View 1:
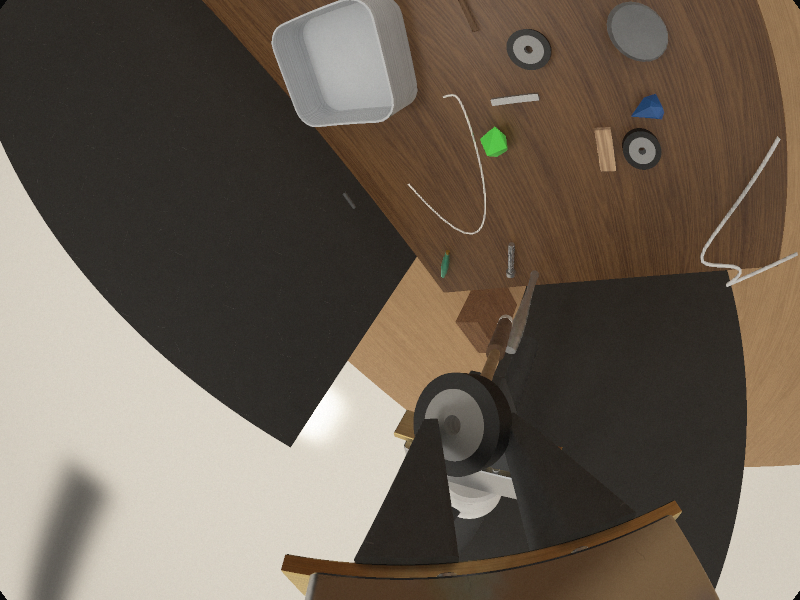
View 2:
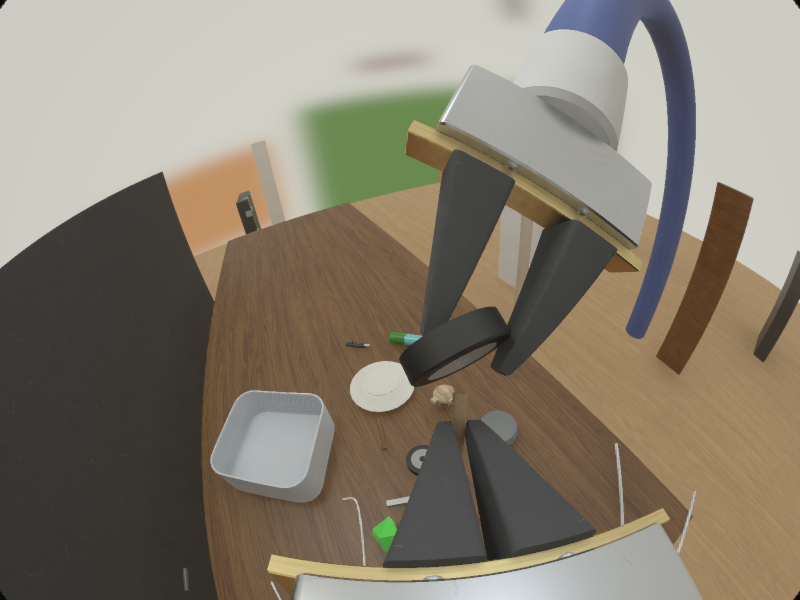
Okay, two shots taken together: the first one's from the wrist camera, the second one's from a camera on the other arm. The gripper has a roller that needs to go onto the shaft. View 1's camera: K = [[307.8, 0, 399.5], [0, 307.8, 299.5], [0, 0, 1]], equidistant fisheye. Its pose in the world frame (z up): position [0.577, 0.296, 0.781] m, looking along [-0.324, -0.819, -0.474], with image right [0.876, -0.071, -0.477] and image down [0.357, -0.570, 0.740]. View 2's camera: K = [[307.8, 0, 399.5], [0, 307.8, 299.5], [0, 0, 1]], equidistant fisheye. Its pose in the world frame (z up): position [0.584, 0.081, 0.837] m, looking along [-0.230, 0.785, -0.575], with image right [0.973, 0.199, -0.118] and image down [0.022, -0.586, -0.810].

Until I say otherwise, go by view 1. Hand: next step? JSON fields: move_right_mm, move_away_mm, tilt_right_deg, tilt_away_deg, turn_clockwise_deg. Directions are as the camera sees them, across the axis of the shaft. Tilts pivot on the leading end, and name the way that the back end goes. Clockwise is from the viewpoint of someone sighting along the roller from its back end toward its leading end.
{"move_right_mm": 0.0, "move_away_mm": -9.0, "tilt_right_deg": 29, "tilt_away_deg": 17, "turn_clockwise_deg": 0}
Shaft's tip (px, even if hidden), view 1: [480, 391]
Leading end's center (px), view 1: [467, 423]
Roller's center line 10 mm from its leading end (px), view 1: [454, 425]
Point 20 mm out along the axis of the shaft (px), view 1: [471, 414]
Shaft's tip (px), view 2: [460, 392]
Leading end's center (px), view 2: [462, 362]
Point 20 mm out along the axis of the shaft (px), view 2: [462, 345]
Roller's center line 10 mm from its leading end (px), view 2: [451, 340]
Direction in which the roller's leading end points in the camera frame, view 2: [0.41, 0.83, -0.39]
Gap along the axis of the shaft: 14 mm
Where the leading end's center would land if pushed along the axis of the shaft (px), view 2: [460, 397]
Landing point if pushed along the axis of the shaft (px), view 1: [474, 407]
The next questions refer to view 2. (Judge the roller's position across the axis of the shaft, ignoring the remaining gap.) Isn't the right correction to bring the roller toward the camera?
No
